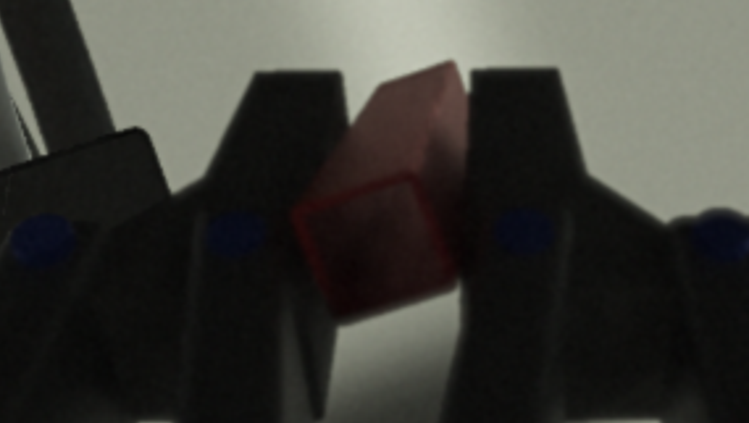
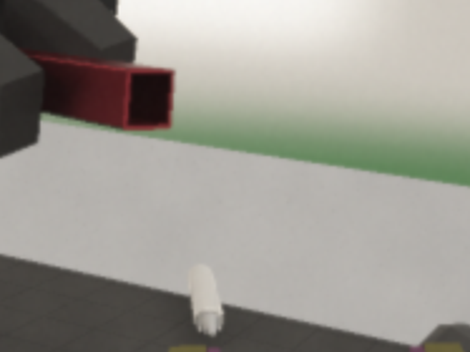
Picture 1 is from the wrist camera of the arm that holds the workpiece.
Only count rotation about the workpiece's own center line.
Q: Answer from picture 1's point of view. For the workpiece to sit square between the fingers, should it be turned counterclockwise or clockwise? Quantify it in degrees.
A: 18° clockwise

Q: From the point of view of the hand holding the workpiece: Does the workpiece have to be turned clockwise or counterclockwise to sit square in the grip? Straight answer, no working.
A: Clockwise

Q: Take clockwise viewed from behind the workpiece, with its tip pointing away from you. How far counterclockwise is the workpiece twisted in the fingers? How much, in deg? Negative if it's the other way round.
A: 18

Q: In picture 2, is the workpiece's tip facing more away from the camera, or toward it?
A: Toward
